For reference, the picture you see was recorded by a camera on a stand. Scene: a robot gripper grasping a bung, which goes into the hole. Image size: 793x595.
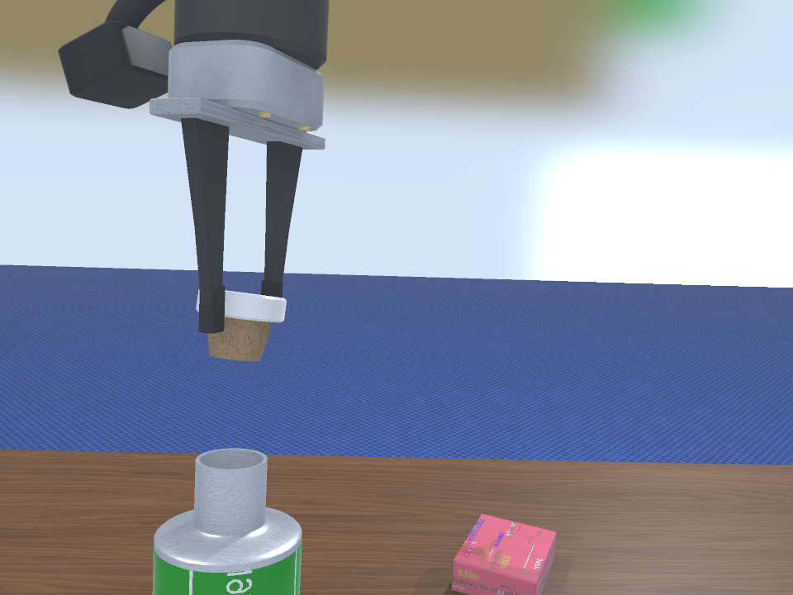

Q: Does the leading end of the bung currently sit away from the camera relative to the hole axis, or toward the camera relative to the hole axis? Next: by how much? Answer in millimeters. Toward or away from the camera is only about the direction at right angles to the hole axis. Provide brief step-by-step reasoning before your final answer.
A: Leading end at x=234, y=357, hole at x=231, y=458
Gap along the axis ≈ 46.2 mm
Pushed straight in, it lands at x=231, y=458
Its miss has a component of 0.6 px away from the camera
Scale that way ≈ 0.7 px/mm
Offset = 0.6 / 0.7 = 0.9 mm
Answer: Away, 0.9 mm

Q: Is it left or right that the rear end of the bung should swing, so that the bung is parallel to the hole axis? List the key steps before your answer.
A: Leading end at x=234, y=357
20 mm back along its center line: x=240, y=313
If it were straight, that would be at x=236, y=313
The difference has a component of 4.5 px right
At about 2.3 px/mm, that's 4.5 / 2.3 = 2.0 mm
Its rear end leans asin(2.0 / 20) = 6° that way, so its leading end points left
Answer: Left

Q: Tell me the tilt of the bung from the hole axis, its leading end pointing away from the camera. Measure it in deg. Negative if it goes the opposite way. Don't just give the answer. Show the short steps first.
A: If it were straight, the bung would be seen about 80° from end-on
It's seen about 84° from end-on
Its rear end leans 84 - 80 = 4° away from the camera, so its leading end points toward the camera
Answer: -4
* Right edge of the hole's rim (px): x=263, y=458
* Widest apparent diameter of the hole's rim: 64 px
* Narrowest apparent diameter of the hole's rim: 20 px
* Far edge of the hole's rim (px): x=232, y=449
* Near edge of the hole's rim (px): x=231, y=469
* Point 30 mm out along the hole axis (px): x=233, y=393
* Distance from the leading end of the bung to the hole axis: 0.9 mm
